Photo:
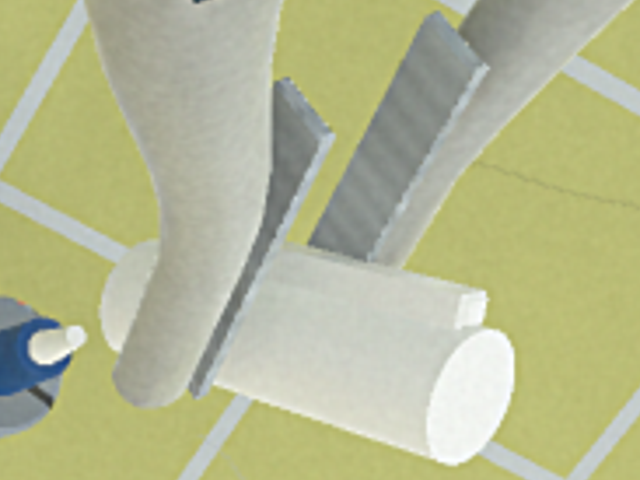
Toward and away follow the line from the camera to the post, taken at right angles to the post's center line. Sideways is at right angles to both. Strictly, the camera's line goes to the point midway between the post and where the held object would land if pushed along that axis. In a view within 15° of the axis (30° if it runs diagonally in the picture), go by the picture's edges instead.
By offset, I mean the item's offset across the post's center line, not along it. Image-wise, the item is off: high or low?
High

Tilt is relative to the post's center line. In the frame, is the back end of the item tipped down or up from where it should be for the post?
down

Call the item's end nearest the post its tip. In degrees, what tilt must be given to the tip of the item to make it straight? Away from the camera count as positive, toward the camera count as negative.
+11°

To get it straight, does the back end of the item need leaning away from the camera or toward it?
Toward the camera
